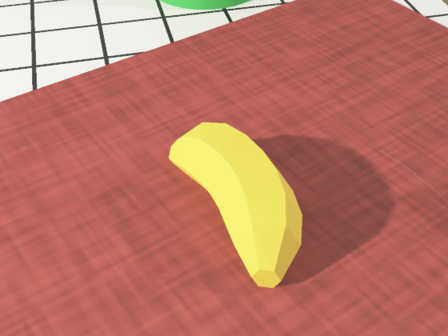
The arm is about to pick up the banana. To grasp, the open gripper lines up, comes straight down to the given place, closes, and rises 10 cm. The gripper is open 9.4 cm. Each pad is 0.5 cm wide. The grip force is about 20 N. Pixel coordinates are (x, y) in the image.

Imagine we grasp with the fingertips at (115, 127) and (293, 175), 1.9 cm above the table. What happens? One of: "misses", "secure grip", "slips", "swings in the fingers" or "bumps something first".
slips
